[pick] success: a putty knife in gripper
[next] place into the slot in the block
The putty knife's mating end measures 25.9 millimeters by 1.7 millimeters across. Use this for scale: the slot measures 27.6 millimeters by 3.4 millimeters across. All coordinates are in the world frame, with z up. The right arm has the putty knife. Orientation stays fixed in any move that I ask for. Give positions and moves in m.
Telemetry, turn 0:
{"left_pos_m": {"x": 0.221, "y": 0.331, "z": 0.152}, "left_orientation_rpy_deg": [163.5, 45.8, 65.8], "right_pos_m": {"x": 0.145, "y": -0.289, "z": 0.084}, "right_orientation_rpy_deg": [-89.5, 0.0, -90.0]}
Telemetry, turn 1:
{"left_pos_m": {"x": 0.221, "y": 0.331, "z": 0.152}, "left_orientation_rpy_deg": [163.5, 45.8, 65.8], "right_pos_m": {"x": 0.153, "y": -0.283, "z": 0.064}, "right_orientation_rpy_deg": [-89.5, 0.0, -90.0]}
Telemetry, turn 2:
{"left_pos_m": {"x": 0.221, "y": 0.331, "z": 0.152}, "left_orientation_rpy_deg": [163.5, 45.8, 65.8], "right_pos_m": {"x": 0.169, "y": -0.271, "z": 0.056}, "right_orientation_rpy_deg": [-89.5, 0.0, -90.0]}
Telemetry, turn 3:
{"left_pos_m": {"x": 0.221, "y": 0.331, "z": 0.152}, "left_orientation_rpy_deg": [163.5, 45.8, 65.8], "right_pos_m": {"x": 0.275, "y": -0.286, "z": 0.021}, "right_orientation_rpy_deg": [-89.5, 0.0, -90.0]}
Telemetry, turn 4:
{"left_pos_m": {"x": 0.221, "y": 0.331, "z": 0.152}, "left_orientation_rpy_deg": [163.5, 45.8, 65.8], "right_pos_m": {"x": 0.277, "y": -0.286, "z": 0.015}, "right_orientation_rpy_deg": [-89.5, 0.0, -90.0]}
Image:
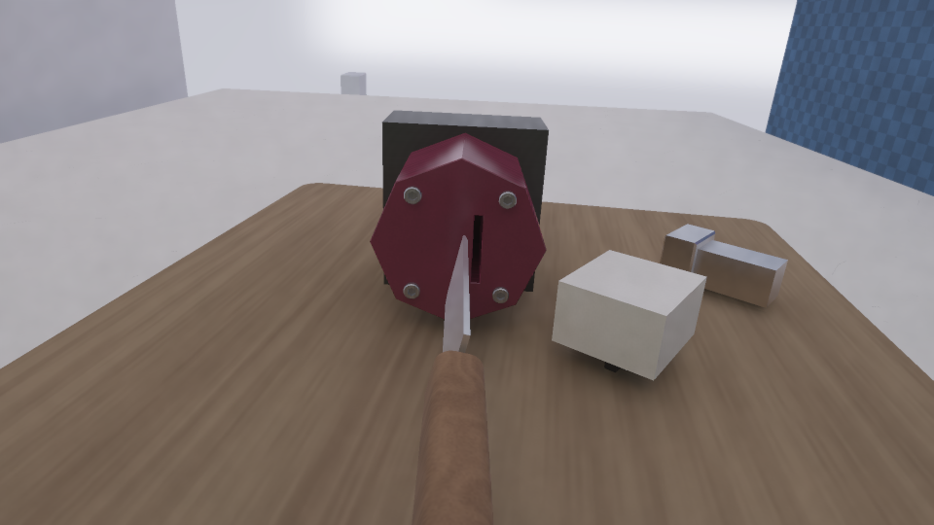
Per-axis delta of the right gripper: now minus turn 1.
{"x": 0.124, "y": -0.003, "z": -0.049}

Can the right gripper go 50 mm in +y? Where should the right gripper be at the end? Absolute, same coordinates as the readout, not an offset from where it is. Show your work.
Now at {"x": 0.277, "y": -0.286, "z": 0.015}
Move by {"x": 0.000, "y": 0.050, "z": 0.000}
x: 0.277 + 0.000 = 0.277
y: -0.286 + 0.050 = -0.236
z: 0.015 + 0.000 = 0.015
=> {"x": 0.277, "y": -0.236, "z": 0.015}
